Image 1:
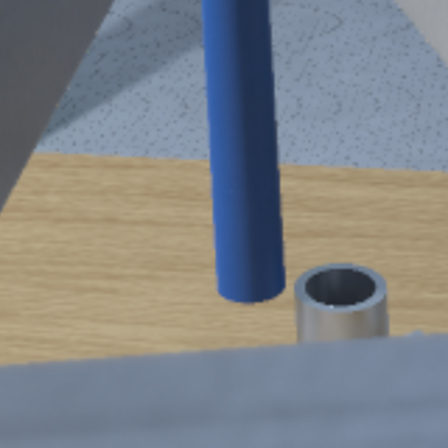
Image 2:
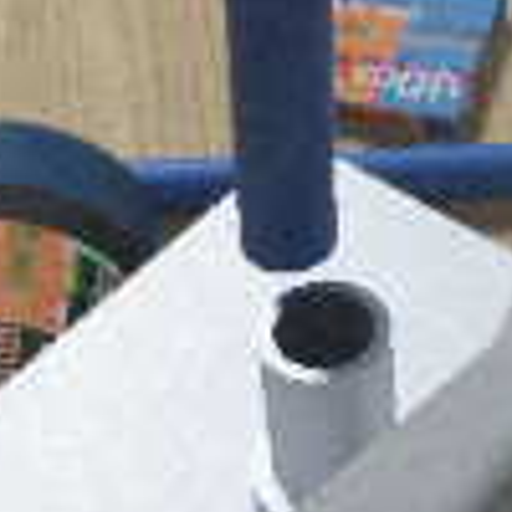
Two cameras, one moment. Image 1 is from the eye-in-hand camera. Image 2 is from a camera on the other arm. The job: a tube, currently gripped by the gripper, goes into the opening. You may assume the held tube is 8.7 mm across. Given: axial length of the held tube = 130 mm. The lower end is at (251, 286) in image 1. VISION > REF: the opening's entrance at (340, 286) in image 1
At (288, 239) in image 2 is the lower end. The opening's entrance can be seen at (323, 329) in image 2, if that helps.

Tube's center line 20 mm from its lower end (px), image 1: (242, 123)
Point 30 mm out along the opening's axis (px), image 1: (327, 46)
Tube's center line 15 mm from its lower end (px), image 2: (283, 117)
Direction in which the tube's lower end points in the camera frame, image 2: [-0.11, 0.74, 0.66]
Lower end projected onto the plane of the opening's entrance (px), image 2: (288, 241)
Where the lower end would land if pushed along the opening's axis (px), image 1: (251, 288)

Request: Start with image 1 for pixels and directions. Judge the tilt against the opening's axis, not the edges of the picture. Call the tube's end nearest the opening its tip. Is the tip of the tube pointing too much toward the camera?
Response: Yes

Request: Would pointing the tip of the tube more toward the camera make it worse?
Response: Yes

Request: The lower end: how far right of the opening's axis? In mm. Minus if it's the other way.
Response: -11.1

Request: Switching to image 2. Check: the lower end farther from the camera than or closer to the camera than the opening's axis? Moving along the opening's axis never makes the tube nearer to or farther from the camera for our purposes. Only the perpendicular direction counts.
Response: Farther
